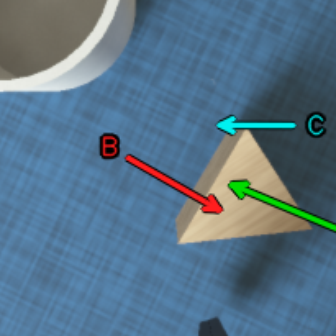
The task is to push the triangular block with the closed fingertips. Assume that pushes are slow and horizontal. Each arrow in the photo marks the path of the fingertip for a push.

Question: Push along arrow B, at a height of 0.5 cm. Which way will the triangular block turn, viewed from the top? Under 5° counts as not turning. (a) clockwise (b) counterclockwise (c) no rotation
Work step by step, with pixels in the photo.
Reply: The push goes from (128, 157) to (218, 209).
In the photo, it goes mostly right.
The center of mass is at (238, 190). Projected to the push's height, it's at (233, 184).
The push's line passes below the center of mass.
Pushing right, below the center of mass, turns it counterclockwise.
Answer: b
